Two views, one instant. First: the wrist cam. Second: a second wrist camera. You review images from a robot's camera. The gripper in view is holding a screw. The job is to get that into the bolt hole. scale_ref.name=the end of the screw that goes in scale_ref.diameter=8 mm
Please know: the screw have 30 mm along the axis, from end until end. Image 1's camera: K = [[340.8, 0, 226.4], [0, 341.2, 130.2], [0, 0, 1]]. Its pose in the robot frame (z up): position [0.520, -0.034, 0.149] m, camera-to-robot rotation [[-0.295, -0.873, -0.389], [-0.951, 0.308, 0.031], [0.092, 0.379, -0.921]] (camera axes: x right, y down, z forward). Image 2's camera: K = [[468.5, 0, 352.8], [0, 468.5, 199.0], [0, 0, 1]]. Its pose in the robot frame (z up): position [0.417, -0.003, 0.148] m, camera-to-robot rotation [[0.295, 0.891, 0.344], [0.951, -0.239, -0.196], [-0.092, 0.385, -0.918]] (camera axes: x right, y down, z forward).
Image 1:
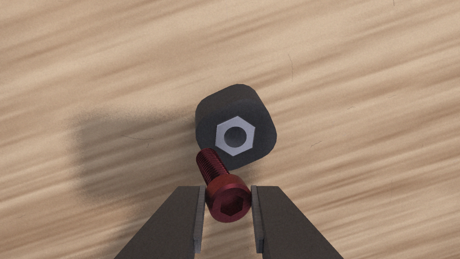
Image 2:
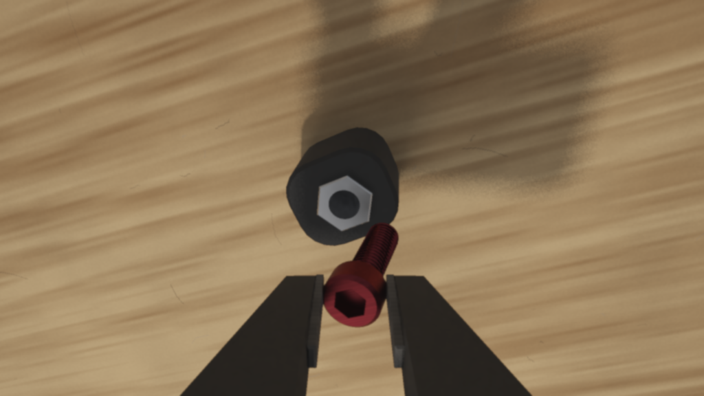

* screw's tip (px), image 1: (206,157)
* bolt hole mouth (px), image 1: (235,137)
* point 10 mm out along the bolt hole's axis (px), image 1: (238,147)
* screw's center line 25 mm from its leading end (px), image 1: (227,196)
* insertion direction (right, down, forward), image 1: [-0.09, -0.38, 0.92]
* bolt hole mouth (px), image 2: (344,204)
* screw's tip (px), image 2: (383,236)
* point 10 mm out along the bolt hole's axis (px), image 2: (340,219)
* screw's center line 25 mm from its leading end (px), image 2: (356,290)
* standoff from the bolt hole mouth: 17.8 mm
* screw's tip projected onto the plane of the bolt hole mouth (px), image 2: (385,207)
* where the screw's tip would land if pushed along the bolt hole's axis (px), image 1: (204,137)
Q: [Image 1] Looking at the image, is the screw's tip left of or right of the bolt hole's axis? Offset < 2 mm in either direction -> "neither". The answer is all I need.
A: left
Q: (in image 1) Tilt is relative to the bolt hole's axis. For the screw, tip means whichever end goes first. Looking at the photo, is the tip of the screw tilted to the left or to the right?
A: To the left.
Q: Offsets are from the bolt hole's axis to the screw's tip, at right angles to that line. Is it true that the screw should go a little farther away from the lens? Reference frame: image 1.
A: Yes
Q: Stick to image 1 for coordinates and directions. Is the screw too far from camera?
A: No
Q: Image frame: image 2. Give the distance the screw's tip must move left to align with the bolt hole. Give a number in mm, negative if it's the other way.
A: 12.0
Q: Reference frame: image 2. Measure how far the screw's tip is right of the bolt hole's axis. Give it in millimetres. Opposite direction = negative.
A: 12.0
